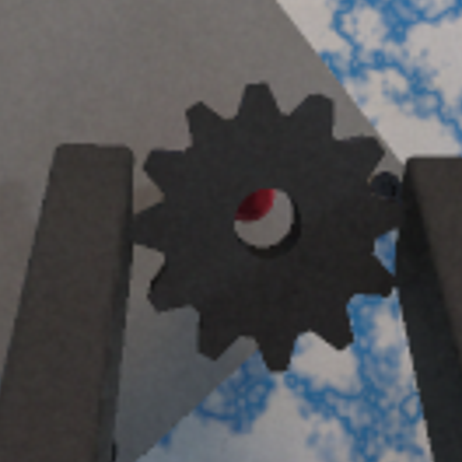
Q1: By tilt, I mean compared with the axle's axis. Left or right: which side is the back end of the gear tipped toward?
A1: Left
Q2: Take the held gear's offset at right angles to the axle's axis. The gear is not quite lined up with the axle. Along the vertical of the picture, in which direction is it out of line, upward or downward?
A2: Downward
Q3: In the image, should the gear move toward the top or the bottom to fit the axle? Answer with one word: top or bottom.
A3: top
